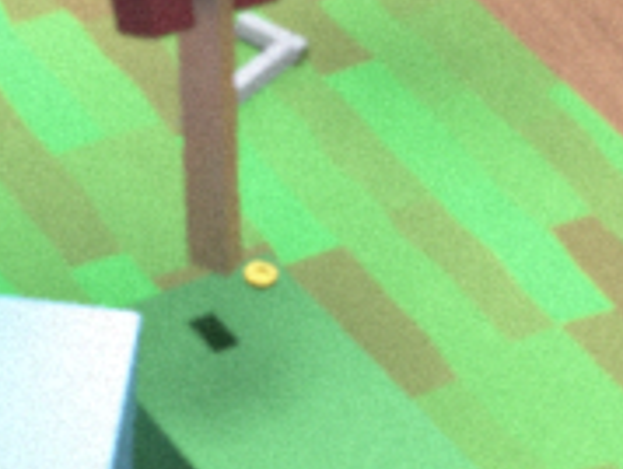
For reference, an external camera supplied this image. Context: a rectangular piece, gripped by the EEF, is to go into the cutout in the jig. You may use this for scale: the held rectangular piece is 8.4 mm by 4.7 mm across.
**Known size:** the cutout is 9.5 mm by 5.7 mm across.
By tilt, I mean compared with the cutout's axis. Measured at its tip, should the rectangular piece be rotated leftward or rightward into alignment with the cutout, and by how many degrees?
Leftward, 5.3°
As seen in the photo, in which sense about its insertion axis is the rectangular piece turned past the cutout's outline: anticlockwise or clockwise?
anticlockwise
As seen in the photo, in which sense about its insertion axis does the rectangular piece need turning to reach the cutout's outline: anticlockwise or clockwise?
clockwise
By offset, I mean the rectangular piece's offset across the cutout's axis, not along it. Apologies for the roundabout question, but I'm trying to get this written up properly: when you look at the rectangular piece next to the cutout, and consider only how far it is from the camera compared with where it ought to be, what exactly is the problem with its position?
It's too far from the camera
